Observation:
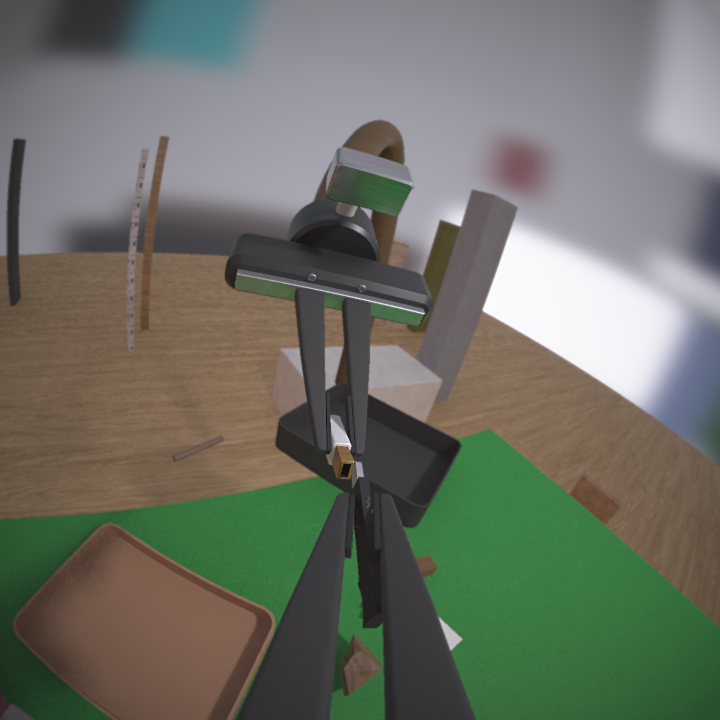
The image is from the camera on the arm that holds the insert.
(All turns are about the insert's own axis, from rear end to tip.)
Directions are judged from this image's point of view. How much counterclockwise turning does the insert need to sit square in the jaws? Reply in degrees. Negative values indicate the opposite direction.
18

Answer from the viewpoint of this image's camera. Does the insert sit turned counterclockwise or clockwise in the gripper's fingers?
Clockwise

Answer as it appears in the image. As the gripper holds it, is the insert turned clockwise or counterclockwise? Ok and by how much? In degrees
18° clockwise
